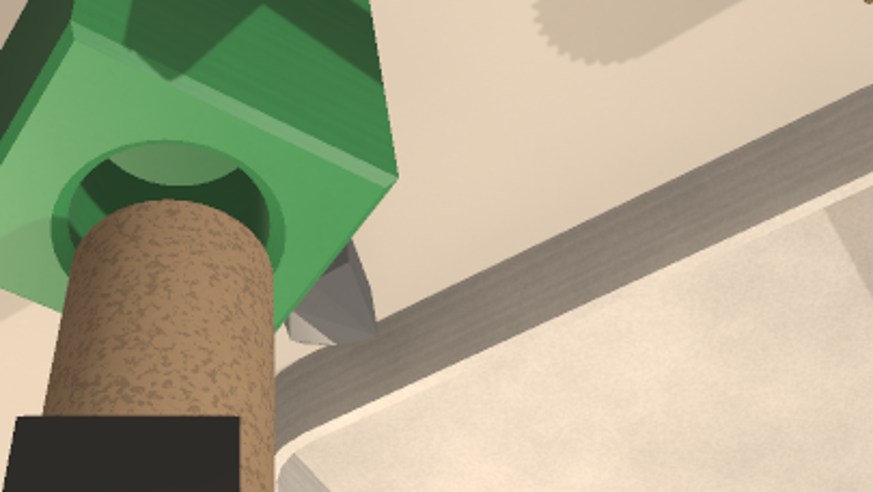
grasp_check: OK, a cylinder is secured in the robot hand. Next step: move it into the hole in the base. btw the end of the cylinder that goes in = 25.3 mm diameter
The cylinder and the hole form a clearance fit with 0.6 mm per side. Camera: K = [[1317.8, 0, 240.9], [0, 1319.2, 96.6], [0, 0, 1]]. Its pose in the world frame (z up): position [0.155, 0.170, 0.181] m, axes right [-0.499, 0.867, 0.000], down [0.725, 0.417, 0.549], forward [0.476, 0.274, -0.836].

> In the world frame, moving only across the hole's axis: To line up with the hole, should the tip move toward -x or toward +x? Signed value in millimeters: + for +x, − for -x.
0
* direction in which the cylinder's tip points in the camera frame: [0.02, -0.53, 0.85]
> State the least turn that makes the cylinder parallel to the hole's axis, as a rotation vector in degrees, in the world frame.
[-1, 1, 0]
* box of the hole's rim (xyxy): [66, 153, 269, 311]
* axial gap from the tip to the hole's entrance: 7 mm
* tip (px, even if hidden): [173, 271]
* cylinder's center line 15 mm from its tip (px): [165, 354]
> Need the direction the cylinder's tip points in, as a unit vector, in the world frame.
[0.01, 0.03, -1.00]
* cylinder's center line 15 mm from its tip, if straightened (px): [167, 356]
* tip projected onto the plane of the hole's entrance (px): [175, 236]
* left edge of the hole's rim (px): [66, 229]
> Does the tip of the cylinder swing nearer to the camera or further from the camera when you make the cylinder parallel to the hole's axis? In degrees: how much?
1.1° nearer
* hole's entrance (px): [168, 235]
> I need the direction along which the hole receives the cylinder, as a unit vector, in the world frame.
[0.00, 0.00, -1.00]
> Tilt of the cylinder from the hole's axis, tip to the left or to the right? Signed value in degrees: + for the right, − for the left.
1.1
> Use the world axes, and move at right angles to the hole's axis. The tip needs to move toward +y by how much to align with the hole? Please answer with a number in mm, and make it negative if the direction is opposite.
-1
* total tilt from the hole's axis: 1.6°
